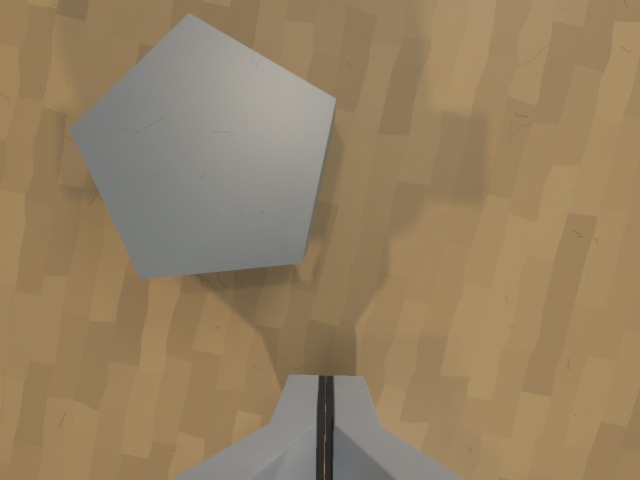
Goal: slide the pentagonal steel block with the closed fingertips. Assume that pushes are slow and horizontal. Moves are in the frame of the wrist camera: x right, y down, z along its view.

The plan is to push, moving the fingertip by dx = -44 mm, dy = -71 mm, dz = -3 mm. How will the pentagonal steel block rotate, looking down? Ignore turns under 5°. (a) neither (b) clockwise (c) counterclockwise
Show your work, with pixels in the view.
The push goes from (325, 408) to (186, 190).
In the view, it goes mostly up.
The center of mass is at (219, 164).
The push's line passes left of the center of mass.
Pushing up, left of the center of mass, turns it clockwise.
Answer: b

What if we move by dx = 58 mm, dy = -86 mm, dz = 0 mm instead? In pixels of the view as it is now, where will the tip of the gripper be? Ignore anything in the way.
(503, 143)

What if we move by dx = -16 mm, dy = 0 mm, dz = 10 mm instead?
(280, 395)

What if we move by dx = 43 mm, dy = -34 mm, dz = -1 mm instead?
(457, 304)
